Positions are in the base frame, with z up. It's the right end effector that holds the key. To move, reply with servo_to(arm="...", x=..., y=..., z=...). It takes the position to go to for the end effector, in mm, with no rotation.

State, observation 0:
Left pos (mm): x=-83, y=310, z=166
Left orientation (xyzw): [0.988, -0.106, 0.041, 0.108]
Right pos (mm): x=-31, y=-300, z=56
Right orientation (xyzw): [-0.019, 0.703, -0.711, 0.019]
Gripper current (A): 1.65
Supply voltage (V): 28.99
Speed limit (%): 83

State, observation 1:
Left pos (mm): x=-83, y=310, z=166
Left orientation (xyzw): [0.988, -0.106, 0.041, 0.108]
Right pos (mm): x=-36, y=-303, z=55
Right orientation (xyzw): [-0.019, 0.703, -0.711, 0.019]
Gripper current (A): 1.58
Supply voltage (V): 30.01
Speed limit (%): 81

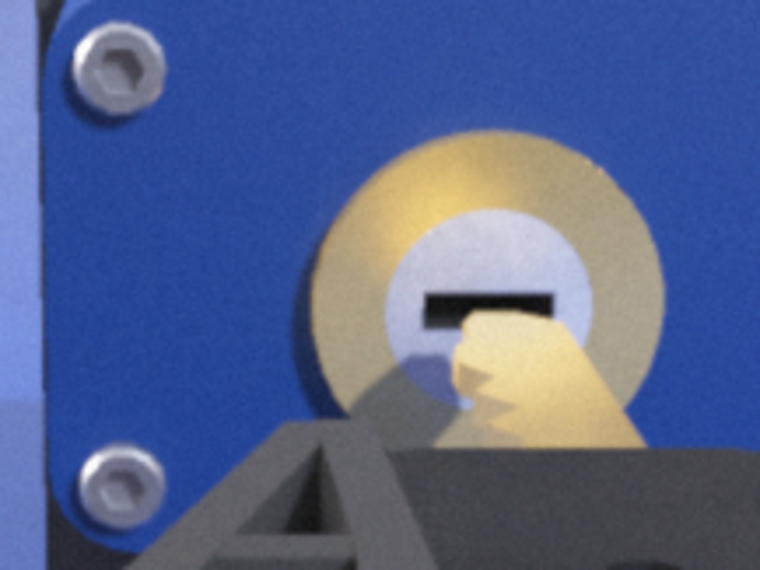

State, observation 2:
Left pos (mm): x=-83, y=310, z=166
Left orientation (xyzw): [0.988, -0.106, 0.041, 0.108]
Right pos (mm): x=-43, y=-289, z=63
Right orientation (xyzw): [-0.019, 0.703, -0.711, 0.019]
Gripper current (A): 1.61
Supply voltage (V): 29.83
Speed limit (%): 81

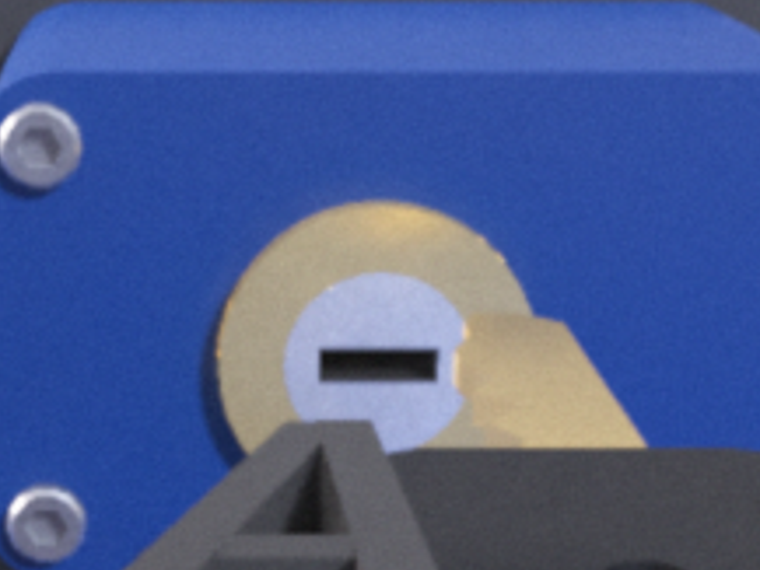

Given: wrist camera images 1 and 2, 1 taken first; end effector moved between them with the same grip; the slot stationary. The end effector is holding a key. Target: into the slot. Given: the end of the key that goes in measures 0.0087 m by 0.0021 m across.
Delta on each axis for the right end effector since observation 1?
x=-7, y=14, z=8
